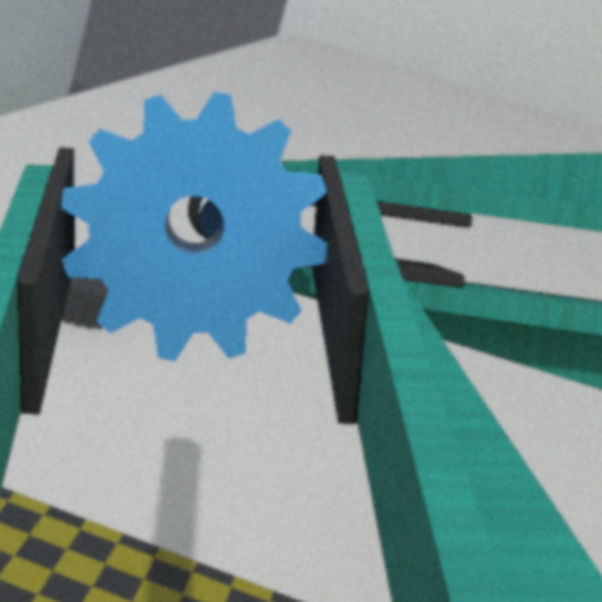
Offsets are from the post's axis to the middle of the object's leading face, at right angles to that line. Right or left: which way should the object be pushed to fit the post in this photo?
It should be pushed to the right.
